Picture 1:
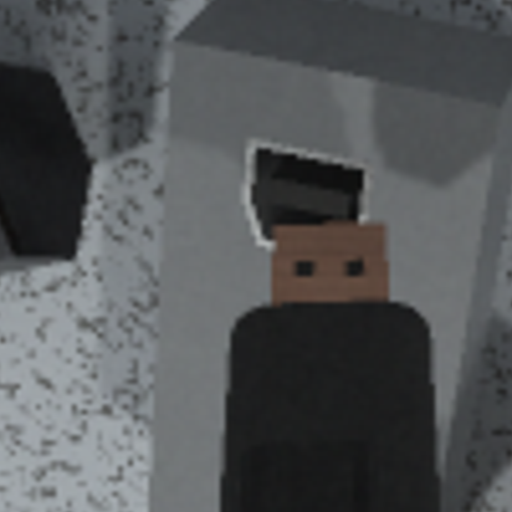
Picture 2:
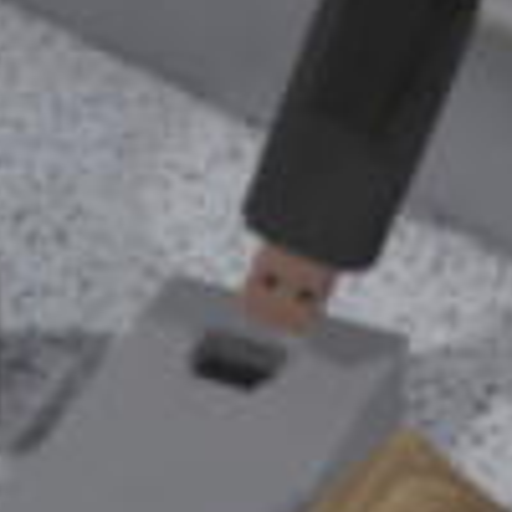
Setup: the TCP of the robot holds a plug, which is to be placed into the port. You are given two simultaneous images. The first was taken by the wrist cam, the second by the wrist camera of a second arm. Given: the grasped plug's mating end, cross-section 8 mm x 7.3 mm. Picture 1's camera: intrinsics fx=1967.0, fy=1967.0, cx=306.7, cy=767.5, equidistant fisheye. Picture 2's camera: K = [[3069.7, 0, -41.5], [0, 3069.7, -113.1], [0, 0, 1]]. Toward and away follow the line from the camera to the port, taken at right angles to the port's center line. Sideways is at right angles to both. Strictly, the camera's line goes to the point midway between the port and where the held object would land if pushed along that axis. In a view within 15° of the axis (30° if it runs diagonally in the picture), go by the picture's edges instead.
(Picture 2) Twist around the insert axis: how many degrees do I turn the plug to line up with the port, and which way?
7°, clockwise
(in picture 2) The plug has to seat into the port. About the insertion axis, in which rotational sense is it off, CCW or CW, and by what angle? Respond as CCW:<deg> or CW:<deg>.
CCW:7
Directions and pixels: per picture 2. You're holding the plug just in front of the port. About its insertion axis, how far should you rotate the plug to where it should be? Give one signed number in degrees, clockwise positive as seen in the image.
+7°
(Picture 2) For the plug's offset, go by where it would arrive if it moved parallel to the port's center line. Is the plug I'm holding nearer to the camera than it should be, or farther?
It's nearer than it should be.
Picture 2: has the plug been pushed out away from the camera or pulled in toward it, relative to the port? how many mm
pulled in toward the camera, 1.5 mm
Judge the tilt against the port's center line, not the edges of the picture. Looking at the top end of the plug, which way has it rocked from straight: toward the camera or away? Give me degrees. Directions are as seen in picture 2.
Toward the camera, 11°
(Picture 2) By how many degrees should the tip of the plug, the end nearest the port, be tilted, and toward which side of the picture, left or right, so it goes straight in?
13° to the right
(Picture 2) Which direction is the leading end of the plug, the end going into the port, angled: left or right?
left
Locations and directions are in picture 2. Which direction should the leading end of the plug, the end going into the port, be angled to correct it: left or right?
right
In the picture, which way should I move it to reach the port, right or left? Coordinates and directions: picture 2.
left
